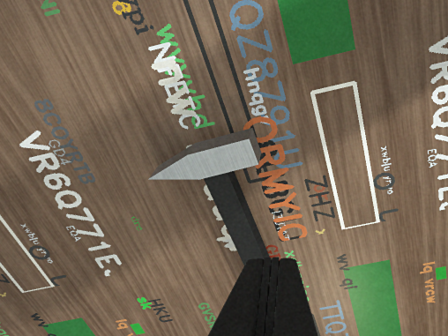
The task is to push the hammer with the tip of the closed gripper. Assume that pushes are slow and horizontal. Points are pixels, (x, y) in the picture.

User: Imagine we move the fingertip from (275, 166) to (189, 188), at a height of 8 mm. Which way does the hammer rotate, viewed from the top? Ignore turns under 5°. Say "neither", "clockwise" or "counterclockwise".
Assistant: clockwise
